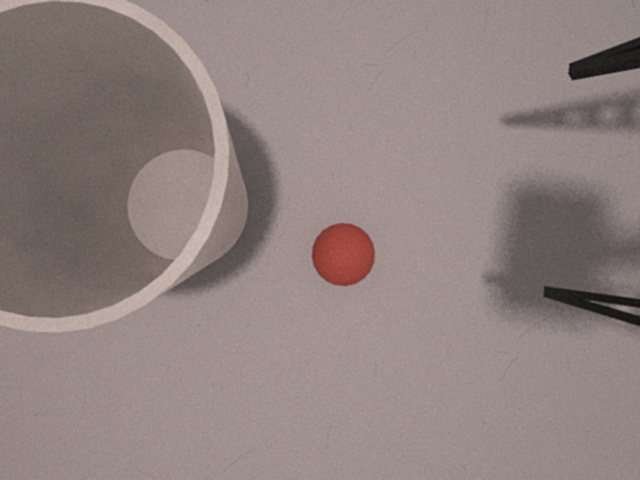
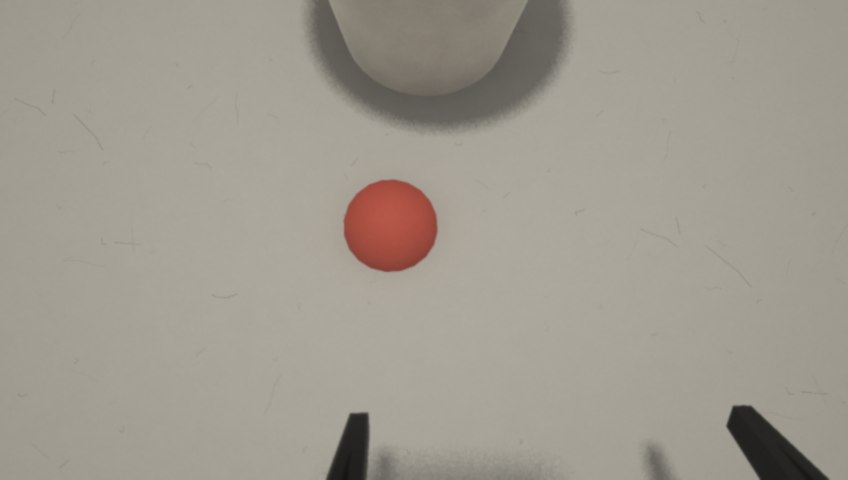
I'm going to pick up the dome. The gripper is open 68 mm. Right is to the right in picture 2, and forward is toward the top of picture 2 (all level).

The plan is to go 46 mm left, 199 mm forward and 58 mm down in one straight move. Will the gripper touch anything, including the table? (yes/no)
yes
